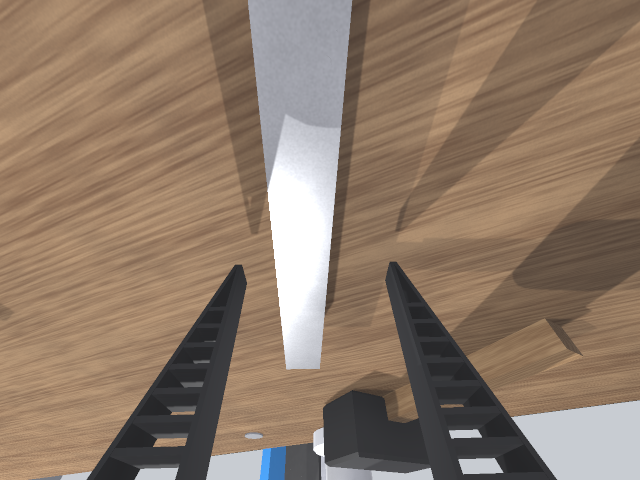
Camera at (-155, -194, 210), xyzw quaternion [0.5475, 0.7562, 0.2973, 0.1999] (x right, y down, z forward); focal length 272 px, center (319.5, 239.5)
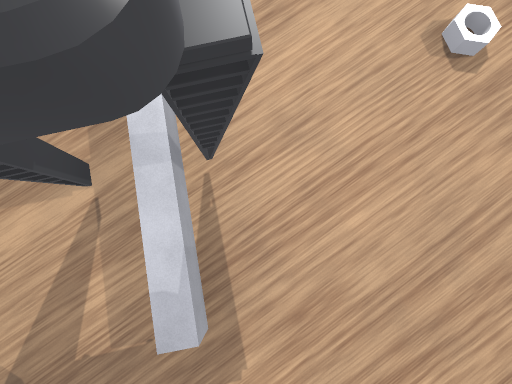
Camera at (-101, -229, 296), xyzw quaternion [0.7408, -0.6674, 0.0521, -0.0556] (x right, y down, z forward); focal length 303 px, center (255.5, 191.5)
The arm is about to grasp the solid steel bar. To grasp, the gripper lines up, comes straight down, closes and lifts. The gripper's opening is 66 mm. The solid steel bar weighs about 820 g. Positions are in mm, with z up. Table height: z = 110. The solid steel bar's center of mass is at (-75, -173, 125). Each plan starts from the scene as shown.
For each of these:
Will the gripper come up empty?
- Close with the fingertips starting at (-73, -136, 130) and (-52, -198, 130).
No.
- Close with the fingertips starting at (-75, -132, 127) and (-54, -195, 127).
No.
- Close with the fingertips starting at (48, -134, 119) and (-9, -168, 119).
Yes.
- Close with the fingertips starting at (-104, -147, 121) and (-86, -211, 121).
No.
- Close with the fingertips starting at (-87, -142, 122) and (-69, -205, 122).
No.
